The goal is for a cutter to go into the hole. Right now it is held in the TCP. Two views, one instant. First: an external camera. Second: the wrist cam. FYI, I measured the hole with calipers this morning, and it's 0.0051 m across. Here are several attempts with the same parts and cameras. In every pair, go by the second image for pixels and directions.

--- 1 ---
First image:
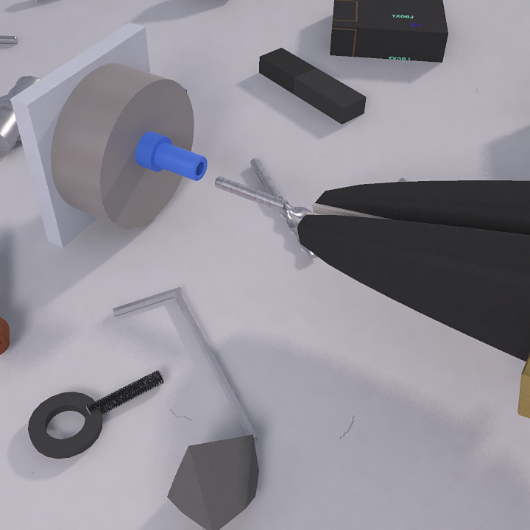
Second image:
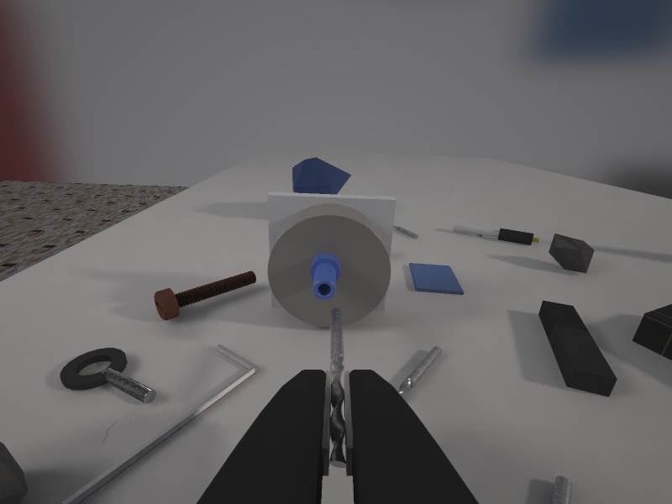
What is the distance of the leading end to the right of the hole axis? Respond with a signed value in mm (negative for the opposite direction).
5
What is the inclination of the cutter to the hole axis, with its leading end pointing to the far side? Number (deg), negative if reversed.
0.2
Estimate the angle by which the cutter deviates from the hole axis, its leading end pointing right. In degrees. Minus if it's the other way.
0.0
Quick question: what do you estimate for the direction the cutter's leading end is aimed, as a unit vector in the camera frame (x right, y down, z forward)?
[-0.01, -0.38, 0.93]

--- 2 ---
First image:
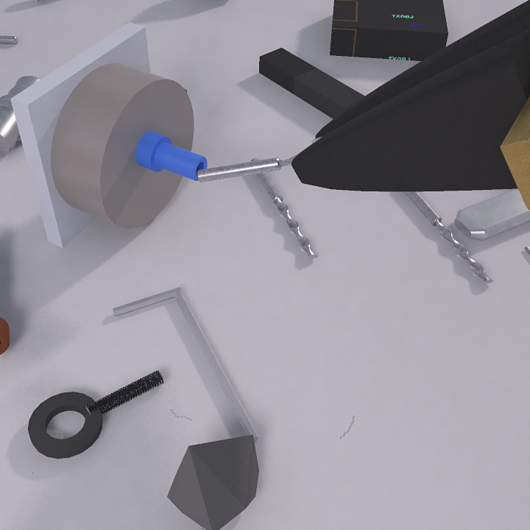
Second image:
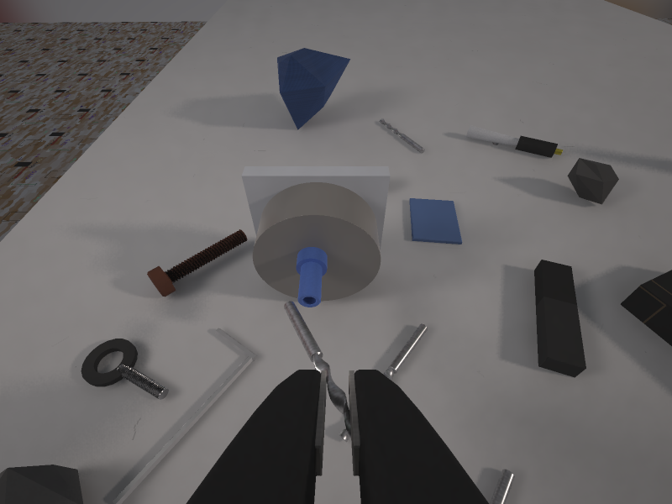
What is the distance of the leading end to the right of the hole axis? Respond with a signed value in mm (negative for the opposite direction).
-8
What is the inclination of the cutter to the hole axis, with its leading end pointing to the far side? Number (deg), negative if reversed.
19.5
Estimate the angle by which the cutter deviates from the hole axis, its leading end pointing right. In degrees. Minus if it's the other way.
-22.6
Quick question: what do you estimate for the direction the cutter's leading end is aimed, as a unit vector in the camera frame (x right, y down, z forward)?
[-0.42, -0.47, 0.78]

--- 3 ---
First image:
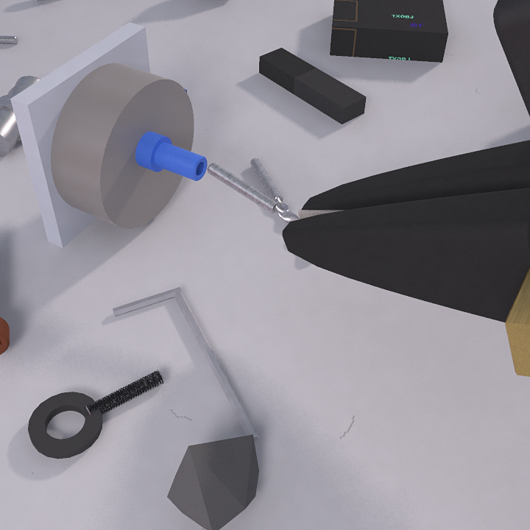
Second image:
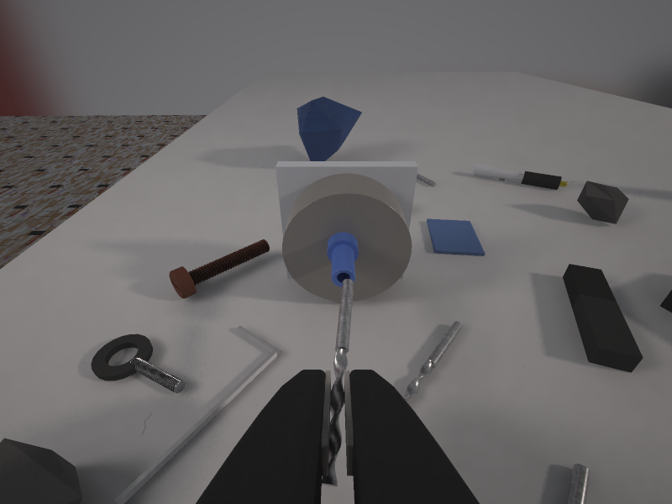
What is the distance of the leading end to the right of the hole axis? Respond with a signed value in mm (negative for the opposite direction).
2
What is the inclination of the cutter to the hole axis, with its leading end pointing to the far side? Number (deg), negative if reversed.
-10.2
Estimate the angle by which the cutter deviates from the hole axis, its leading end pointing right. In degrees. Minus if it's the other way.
5.7
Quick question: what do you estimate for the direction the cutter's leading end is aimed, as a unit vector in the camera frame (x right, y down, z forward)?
[0.09, -0.70, 0.70]
